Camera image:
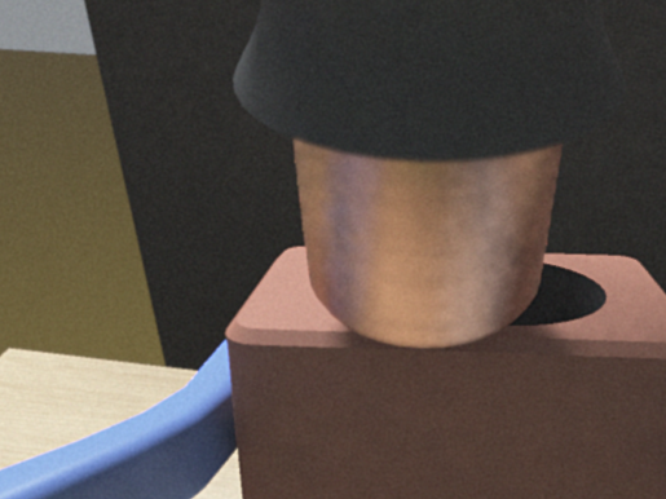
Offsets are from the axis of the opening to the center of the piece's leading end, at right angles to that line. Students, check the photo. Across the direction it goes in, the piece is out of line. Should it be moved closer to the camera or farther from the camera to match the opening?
Farther
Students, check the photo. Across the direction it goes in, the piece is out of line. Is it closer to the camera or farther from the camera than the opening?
Closer
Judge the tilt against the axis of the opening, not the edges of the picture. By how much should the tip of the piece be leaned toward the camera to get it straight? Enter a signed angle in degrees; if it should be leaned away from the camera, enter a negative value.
18.4°
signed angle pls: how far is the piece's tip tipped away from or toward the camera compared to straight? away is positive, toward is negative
+18.4°
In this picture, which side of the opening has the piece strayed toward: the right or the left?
It has strayed toward the left.
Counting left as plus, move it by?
-9.3 mm
